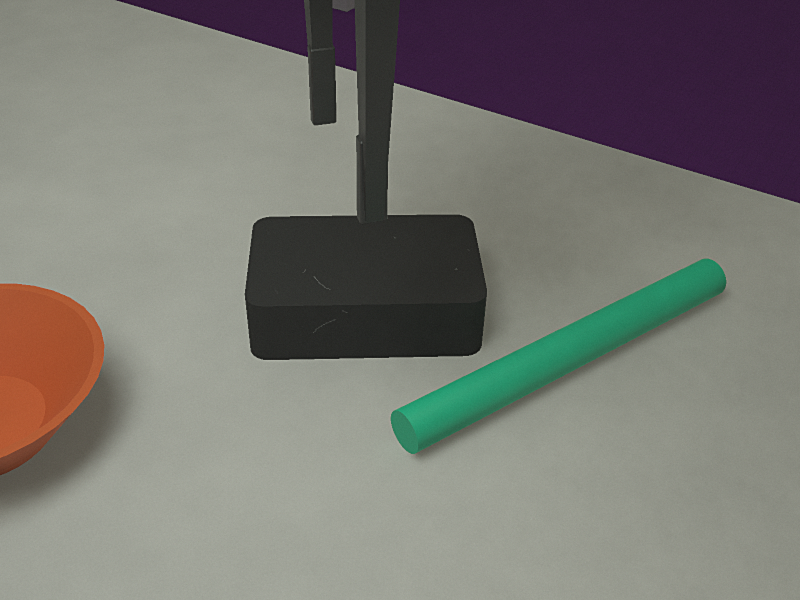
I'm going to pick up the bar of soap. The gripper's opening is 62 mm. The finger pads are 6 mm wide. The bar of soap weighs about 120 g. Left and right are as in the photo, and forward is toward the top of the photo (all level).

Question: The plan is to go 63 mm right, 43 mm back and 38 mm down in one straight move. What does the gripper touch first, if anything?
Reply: Nothing
